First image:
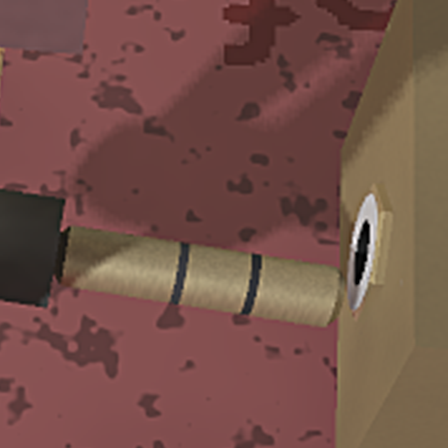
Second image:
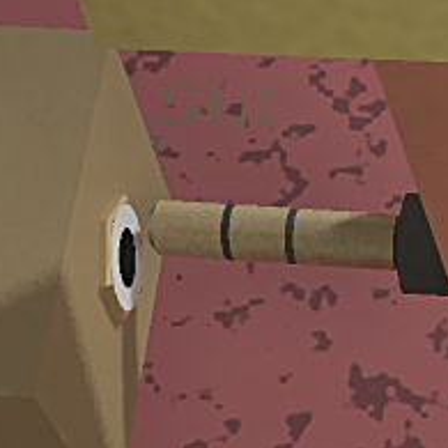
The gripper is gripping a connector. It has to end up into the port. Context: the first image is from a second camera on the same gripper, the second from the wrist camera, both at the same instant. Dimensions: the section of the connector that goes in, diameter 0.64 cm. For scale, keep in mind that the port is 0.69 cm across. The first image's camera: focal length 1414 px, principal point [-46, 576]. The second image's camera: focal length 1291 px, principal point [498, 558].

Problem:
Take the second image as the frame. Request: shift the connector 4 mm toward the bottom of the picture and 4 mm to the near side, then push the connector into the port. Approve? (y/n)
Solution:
No. Tilt the connector's tail end 3.5° to the far side, pivoting on its tip. Then make that move, and push it straight in.
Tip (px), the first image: [339, 298]
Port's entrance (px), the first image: [361, 252]
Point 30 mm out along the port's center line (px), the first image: [78, 226]
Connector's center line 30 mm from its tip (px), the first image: [56, 254]
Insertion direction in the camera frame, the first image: [0.99, 0.10, -0.05]
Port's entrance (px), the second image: [127, 258]
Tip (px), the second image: [153, 227]
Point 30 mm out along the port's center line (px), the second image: [386, 270]
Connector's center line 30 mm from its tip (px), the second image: [405, 243]
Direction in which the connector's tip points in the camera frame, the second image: [-0.99, -0.08, 0.07]
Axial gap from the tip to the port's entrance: 2 mm
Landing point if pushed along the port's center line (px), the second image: [136, 226]
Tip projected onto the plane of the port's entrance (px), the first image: [358, 300]

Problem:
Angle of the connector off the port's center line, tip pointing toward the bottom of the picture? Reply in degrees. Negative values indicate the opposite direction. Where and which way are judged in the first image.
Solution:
3.6

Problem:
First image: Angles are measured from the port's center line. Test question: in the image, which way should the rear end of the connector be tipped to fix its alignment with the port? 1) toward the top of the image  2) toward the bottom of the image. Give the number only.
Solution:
2

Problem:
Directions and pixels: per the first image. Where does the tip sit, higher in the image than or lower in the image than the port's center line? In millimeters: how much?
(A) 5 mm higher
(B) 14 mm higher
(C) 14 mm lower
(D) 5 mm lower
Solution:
D

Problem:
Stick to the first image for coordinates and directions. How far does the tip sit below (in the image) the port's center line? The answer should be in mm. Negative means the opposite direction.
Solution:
5
